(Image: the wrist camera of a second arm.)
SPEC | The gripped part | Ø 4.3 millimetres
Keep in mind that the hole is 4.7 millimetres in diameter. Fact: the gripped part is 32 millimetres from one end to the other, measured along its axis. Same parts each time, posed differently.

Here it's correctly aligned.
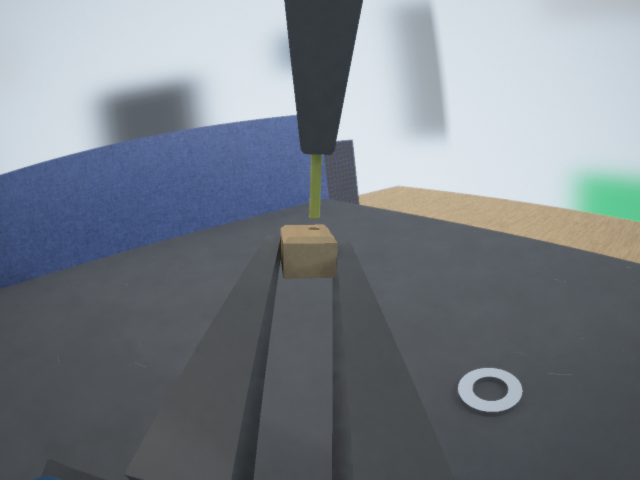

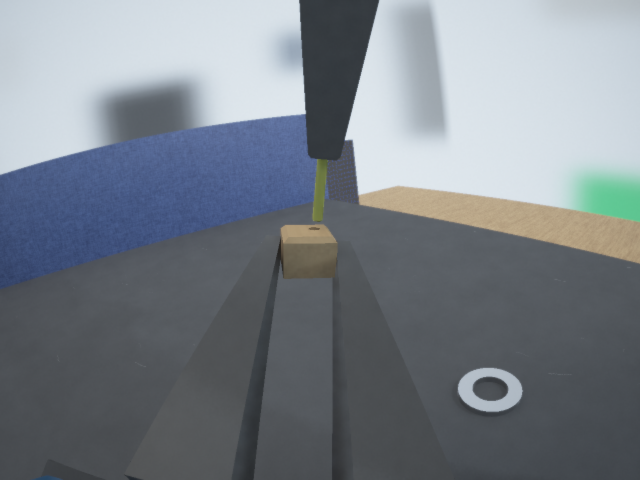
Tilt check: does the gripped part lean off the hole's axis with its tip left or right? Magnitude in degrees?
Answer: 3 degrees left
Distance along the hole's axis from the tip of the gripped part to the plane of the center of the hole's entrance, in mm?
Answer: 2 mm

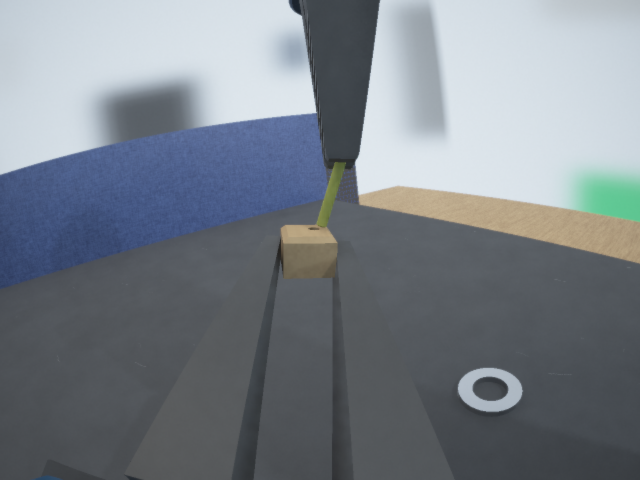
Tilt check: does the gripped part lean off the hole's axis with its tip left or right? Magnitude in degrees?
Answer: 14 degrees left
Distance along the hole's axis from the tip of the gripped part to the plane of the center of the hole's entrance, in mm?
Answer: 1 mm

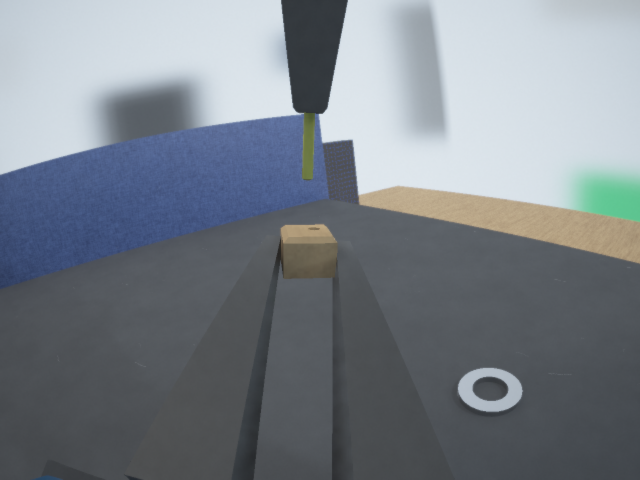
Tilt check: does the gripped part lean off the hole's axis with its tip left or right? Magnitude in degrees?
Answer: 0 degrees
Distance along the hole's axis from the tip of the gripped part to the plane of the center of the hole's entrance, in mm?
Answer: 20 mm
